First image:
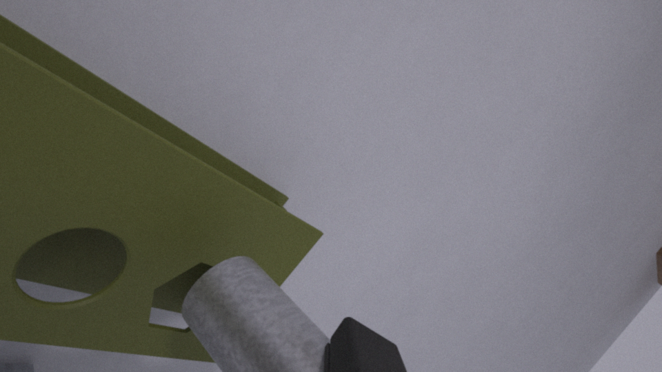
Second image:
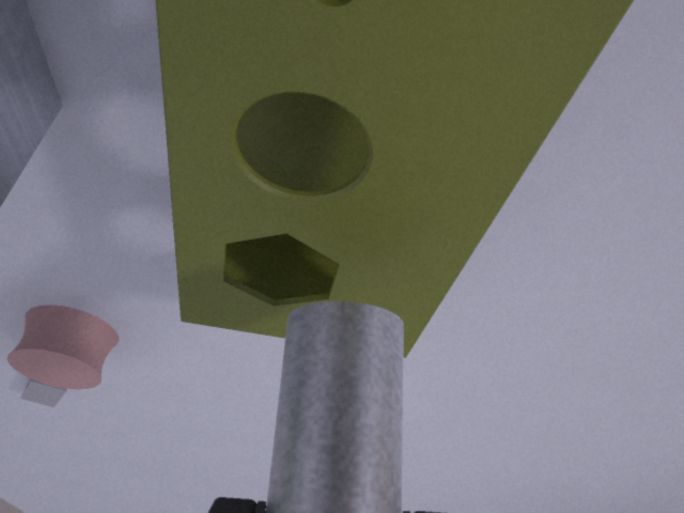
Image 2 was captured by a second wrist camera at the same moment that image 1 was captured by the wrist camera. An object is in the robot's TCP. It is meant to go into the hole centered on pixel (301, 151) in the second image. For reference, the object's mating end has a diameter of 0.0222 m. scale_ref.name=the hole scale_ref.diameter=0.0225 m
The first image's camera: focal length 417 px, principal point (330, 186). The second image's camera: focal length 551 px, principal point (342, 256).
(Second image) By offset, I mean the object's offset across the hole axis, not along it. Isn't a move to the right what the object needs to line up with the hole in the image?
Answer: No
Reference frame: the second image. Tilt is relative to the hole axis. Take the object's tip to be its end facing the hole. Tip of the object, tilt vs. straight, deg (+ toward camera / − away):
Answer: 10°
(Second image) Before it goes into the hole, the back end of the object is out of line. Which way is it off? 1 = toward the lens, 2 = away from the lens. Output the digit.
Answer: 2
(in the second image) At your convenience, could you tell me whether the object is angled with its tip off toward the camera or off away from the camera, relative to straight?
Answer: Toward
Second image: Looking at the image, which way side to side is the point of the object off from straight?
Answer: Left
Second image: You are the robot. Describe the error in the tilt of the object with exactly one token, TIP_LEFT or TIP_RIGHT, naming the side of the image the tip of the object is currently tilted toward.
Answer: TIP_LEFT
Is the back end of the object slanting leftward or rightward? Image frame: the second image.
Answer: It slants rightward.
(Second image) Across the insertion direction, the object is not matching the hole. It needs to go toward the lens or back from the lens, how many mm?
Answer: Toward the lens, 28.1 mm.
